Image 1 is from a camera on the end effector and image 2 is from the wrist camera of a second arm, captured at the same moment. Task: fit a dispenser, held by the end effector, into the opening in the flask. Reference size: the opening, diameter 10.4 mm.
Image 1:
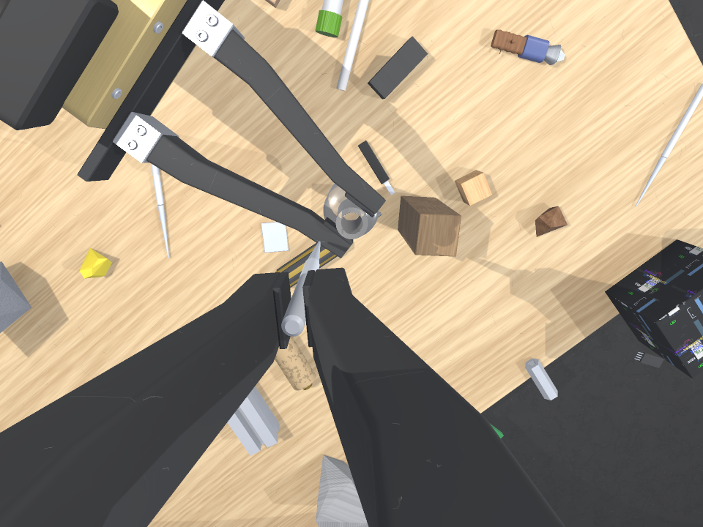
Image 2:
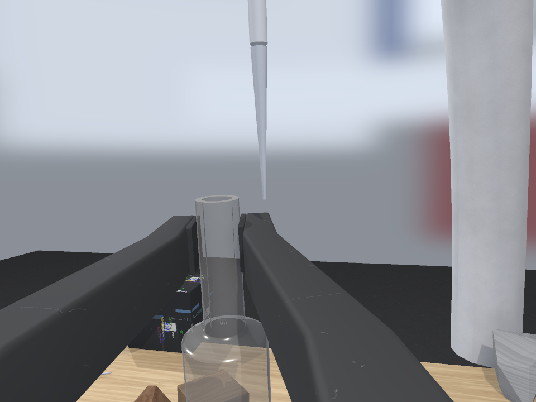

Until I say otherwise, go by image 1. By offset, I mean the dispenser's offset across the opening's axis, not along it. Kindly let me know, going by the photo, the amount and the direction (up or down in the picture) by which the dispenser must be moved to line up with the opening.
Up, 8.9 mm
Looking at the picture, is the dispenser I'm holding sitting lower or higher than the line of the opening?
lower
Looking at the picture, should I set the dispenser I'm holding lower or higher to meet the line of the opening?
higher
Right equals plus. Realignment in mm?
15.6 mm
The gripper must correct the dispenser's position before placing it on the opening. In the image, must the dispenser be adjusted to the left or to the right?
To the right
